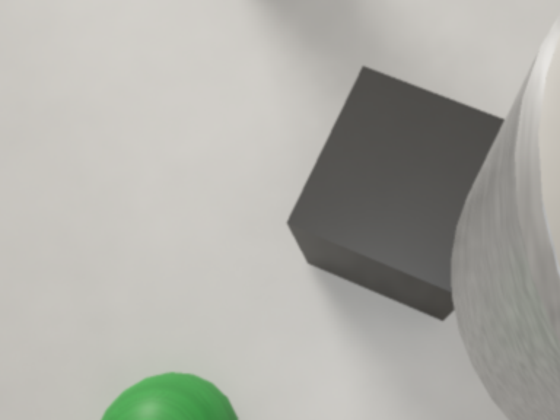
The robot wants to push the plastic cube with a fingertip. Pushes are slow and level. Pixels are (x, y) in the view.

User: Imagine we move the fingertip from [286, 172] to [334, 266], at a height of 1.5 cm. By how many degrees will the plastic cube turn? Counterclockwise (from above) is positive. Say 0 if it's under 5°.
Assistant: 29
